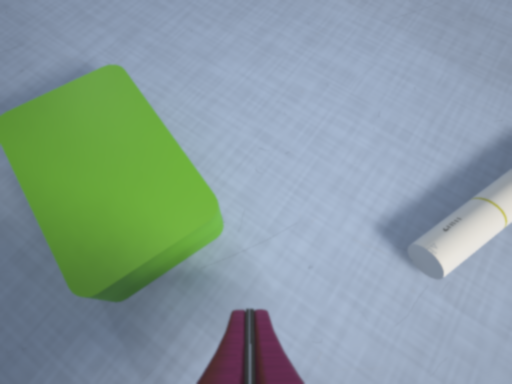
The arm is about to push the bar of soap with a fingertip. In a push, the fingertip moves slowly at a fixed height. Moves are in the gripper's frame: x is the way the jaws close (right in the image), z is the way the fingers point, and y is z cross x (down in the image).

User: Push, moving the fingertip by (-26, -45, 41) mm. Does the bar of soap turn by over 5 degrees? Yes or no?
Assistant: Yes
